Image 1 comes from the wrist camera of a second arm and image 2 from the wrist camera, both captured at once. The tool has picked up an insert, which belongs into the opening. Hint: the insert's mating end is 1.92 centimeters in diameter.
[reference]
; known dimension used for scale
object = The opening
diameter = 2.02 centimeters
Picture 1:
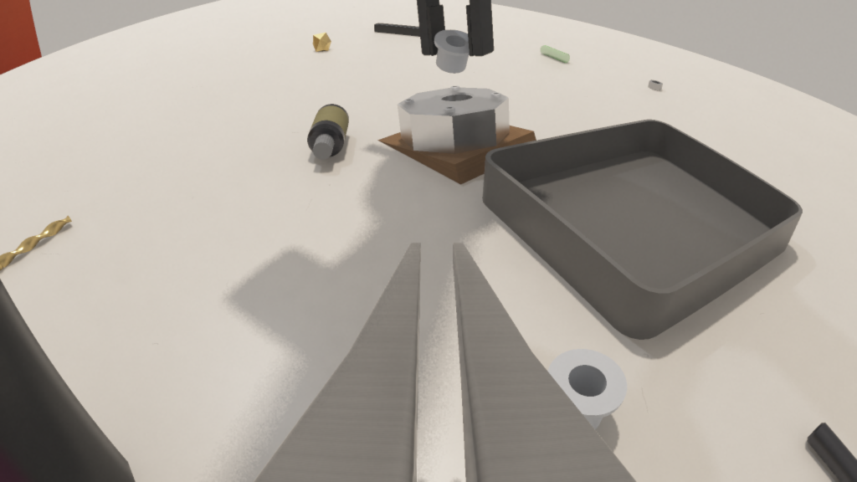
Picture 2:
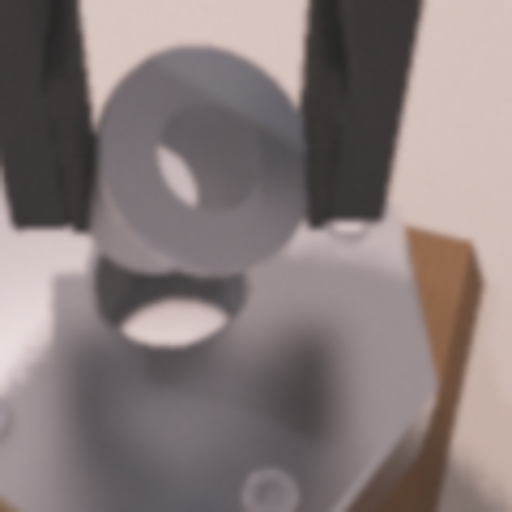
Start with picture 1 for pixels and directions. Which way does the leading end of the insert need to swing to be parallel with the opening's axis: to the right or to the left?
right
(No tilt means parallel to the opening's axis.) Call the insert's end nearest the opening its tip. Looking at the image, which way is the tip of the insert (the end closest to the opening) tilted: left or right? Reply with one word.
left
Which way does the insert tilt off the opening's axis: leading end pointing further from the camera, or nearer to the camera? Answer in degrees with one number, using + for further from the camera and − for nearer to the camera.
27
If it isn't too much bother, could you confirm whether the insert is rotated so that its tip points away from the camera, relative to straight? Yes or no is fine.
Yes
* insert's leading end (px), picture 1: (450,64)
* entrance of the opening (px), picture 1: (456,96)
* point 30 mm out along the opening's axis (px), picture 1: (453,50)
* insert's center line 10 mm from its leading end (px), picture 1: (453,51)
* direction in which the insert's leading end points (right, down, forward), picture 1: [-0.14, 0.53, 0.84]
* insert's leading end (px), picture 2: (148,194)
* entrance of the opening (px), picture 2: (169,271)
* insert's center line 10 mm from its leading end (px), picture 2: (182,173)
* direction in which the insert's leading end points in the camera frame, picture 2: [-0.43, 0.26, 0.86]
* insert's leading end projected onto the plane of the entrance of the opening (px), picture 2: (155,279)
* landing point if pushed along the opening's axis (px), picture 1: (453,96)
